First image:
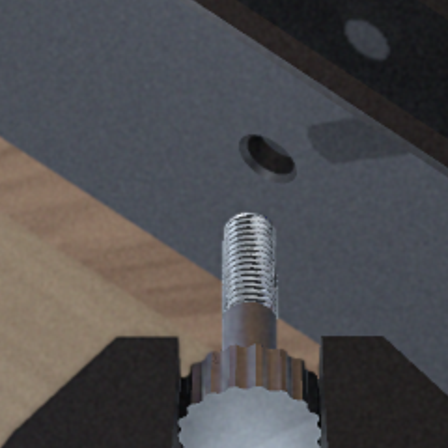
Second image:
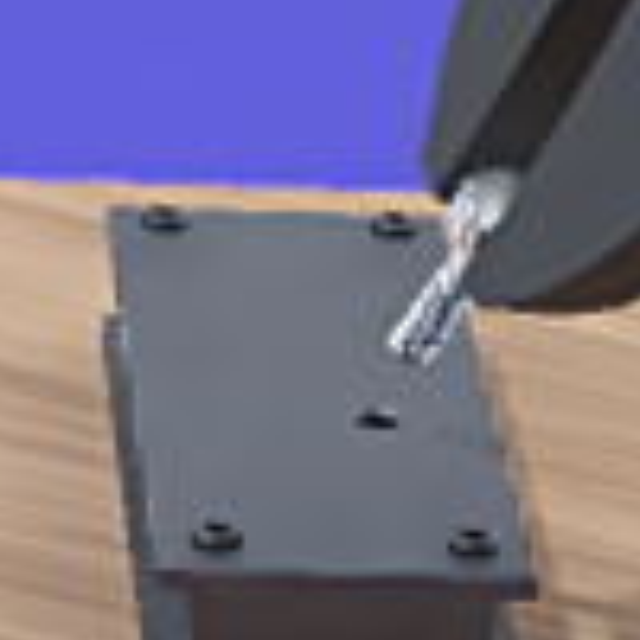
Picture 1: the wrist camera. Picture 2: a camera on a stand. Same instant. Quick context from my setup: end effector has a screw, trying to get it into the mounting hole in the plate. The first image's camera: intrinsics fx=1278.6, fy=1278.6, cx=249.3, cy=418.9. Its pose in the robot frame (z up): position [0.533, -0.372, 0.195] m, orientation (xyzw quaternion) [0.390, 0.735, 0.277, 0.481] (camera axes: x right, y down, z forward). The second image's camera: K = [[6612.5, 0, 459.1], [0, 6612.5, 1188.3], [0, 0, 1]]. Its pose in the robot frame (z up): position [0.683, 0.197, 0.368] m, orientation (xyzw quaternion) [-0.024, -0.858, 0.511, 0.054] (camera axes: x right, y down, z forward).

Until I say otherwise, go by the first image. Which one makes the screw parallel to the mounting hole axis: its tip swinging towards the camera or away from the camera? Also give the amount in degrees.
towards, 25°
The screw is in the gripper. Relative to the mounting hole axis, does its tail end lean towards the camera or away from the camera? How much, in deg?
towards, 25°
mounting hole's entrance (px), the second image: (377,418)
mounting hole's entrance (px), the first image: (267,159)
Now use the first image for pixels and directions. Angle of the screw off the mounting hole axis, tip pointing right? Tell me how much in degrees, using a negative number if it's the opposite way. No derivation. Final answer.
-21
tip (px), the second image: (411,349)
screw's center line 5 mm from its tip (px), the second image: (436,315)
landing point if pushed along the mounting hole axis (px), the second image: (405,427)
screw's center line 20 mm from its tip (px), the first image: (249,431)
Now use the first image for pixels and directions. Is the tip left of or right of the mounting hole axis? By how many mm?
right, 2 mm
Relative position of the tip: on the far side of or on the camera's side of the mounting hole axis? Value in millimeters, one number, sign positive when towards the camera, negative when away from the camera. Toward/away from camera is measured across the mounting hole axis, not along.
+3
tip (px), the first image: (249,230)
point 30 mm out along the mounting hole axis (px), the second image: (398,111)
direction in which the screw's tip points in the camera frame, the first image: [0.00, -0.76, 0.66]
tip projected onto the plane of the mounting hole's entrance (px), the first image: (298,158)
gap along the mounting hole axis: 8 mm
